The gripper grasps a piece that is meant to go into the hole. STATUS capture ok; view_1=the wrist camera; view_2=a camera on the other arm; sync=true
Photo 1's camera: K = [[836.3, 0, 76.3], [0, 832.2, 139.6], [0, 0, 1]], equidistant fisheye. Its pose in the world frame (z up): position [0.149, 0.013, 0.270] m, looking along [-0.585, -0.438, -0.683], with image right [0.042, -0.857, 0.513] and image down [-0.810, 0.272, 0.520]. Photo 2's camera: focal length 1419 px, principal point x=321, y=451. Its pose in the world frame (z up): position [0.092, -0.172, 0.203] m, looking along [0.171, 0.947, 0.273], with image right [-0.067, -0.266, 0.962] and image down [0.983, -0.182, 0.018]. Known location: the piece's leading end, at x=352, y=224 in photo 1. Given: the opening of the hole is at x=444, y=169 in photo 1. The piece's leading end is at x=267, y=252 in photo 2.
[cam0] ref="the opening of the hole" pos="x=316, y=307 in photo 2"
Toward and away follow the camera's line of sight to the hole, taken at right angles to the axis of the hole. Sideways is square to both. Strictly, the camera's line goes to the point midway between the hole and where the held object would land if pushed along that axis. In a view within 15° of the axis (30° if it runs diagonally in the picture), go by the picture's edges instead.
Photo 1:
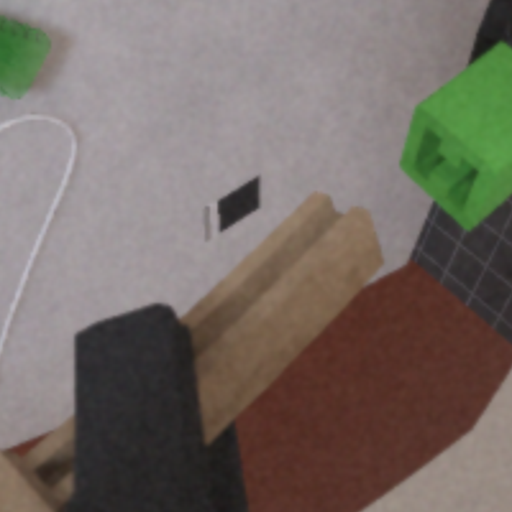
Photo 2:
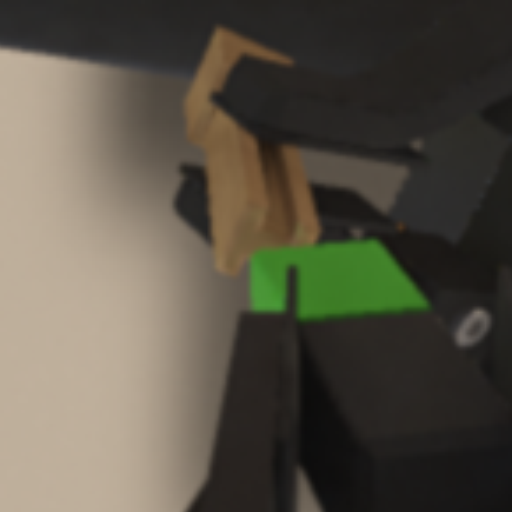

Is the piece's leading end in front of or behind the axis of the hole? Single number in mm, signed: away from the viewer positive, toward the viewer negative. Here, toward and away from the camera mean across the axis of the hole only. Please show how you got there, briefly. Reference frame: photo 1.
Photo 1: tip at x=352, y=224, hole at x=444, y=169
Photo 2: tip at x=267, y=252, hole at x=316, y=307
Let g be the gap along the axis, d the offset away from photo 1's camera, and s the offset downward in photo 1
s ≈ -1.4 mm
In photo 1 it looks 10.7 mm out along the axis: 0.83 g + 0.56 d + 0.01 s = 10.7
In photo 2 it looks 6.7 mm out along the axis: 0.44 g + 0.89 d - 0.15 s = 6.7
Solving: g = 12.0 mm, d = 1.4 mm
So: +1.4
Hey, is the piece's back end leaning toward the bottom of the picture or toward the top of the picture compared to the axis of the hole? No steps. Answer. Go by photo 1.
down
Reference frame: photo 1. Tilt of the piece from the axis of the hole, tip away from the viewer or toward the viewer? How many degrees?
1 degree away
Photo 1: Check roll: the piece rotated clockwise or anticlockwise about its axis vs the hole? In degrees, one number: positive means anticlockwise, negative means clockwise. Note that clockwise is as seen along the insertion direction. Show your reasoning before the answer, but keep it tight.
Across its tip, its midline runs from x=330, y=214 to x=376, y=233
Matched to the hole, that would run from x=329, y=206 to x=376, y=242
So it's rolled about 25° anticlockwise
So: +25
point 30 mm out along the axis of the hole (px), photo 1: x=223, y=336
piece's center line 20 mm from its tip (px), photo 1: x=214, y=361
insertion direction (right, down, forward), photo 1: [0.83, -0.50, 0.25]
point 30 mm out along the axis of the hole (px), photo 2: x=249, y=198
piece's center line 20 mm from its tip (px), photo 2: x=255, y=178
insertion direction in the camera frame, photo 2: [0.23, 0.46, -0.85]
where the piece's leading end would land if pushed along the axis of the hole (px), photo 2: x=296, y=300
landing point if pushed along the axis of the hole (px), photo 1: x=430, y=163
